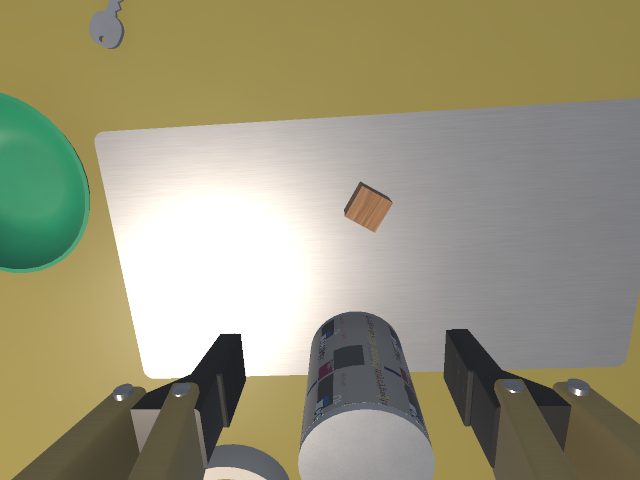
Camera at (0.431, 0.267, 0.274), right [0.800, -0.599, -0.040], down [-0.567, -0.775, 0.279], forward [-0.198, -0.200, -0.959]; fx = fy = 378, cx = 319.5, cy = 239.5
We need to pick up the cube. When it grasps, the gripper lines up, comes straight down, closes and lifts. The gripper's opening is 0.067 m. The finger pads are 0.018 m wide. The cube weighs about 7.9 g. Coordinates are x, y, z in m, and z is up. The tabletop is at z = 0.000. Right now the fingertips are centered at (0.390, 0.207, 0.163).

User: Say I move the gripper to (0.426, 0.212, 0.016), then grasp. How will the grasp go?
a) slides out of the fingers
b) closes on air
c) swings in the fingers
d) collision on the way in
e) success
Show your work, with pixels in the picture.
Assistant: Open fingertips: (328, 203) and (426, 200)
Their height above the table: 0.016 m
Way in: clear.
The fingers overlap it by 0.007 m from their tips.
Width at the pads: 0.031 m
Once gripped, the pads press on it head-on.
Weight: about 7.9 g
Center of mass: (367, 206), 0.003 m horizontally from the middle of where it's gripped
The pads can hold that.
Answer: e
